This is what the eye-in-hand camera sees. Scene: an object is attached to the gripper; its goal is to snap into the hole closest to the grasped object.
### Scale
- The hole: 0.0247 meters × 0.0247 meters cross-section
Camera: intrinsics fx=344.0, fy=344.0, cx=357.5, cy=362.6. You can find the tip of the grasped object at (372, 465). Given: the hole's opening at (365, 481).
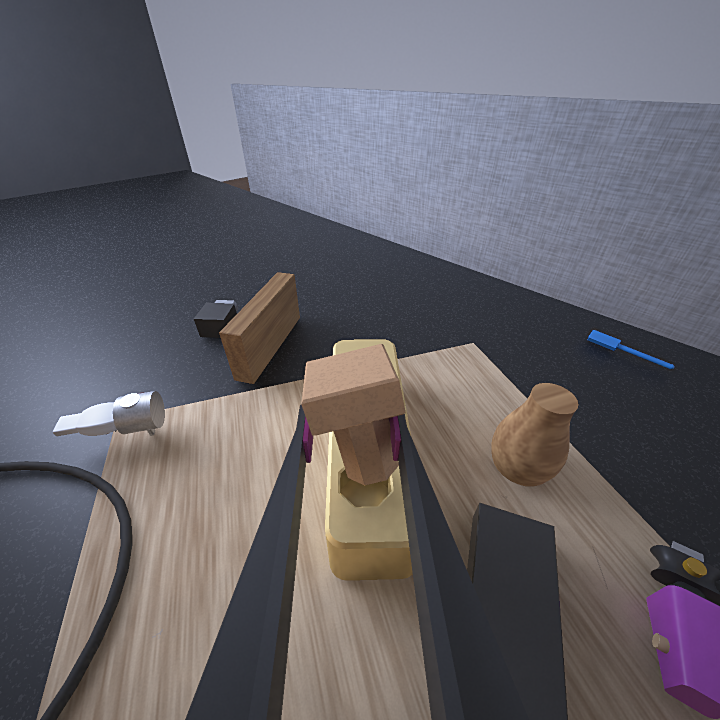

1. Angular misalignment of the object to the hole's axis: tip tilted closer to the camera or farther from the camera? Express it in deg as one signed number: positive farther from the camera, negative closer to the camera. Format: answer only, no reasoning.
-15
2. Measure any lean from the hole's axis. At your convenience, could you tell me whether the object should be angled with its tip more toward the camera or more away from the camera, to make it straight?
Away
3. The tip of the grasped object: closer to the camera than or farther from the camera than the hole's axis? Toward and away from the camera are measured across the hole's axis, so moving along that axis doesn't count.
Farther
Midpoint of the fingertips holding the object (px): (351, 408)
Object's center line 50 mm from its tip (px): (347, 373)
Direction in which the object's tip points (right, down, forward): [0.22, 0.88, 0.41]
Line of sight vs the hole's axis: 31 degrees
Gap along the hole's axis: 10.8 mm
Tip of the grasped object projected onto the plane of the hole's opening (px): (371, 478)
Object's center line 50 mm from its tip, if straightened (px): (376, 390)
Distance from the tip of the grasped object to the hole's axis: 3.6 mm
